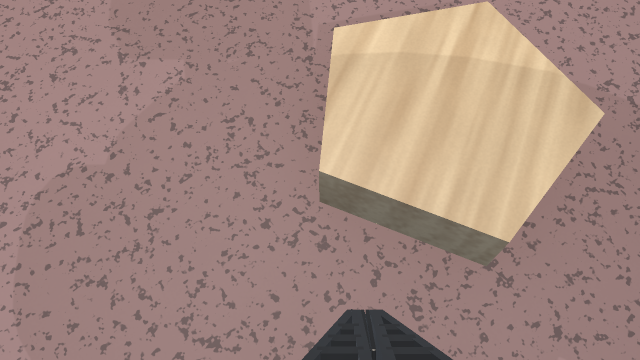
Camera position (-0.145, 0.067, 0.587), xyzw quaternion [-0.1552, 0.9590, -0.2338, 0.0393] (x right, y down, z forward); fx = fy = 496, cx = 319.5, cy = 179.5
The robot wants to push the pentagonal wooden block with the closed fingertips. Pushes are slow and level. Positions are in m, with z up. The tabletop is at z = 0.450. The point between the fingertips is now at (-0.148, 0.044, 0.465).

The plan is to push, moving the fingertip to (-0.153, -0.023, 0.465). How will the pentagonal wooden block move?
It slides along with almost no turn.

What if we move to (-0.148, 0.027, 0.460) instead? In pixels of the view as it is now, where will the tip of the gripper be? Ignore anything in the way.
(380, 276)

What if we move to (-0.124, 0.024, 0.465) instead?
(297, 233)

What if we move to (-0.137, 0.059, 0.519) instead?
(281, 351)
